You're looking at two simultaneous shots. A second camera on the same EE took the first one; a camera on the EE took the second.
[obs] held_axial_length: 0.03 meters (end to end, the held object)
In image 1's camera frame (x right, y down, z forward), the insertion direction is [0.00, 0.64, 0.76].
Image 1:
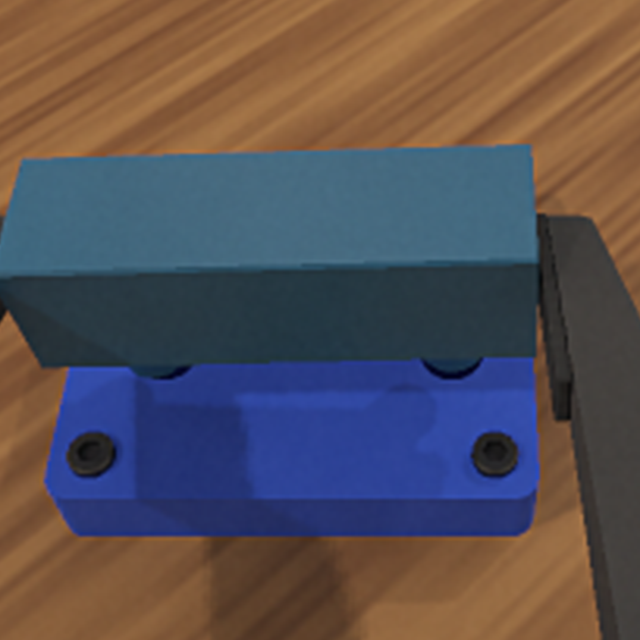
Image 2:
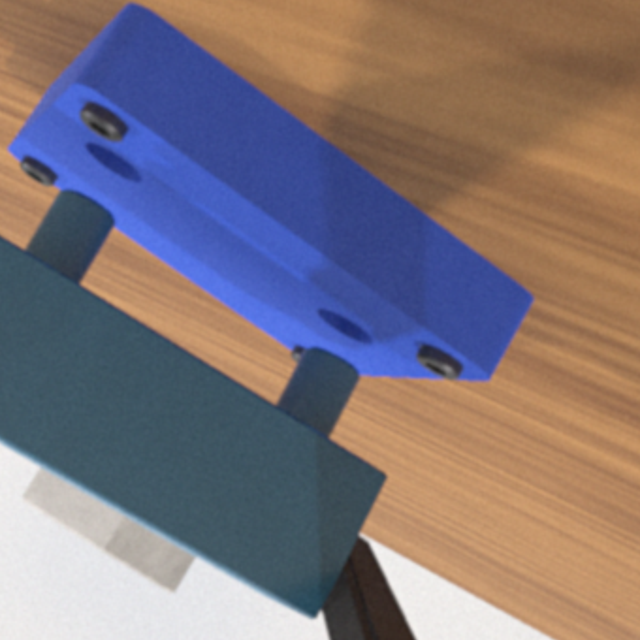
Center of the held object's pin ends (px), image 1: [304, 349]
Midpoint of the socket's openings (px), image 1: [309, 351]
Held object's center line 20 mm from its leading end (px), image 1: [281, 260]
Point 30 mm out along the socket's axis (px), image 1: [287, 215]
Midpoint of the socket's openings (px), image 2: [232, 246]
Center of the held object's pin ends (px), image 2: [215, 283]
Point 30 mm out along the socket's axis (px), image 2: [109, 443]
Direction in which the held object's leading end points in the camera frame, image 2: [0.48, -0.85, 0.22]
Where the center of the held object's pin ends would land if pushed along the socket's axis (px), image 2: [240, 244]
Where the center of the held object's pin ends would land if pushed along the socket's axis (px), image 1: [308, 373]
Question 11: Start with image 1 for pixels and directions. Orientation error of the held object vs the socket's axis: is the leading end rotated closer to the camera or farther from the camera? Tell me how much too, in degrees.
0°
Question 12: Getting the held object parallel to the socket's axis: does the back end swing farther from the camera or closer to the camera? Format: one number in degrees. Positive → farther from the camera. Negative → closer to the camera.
0
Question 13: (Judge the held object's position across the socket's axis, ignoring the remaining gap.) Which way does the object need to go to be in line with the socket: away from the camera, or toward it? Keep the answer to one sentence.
It needs to go away from the camera.
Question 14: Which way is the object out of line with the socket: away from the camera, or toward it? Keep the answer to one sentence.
It is out of line toward the camera.
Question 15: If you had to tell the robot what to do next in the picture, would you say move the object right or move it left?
I'd say move it right.
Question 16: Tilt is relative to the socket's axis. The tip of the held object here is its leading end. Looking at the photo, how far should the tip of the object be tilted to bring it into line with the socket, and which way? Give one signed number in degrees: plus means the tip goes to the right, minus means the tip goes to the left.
-3°
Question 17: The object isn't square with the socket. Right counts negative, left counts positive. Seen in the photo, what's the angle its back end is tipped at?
3°
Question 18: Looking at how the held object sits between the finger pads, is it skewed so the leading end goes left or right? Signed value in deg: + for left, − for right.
-3
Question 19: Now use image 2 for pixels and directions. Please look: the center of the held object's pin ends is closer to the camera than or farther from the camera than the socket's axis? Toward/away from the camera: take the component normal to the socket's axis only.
Closer
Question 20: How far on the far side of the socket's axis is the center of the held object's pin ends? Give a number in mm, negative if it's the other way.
-3
